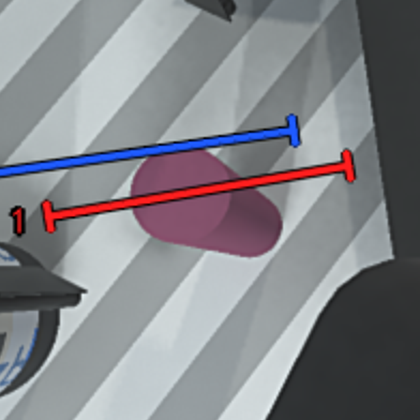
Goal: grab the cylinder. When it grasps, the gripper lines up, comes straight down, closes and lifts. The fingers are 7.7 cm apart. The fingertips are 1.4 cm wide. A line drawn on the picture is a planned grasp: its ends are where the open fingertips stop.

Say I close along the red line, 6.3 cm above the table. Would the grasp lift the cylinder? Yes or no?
Yes
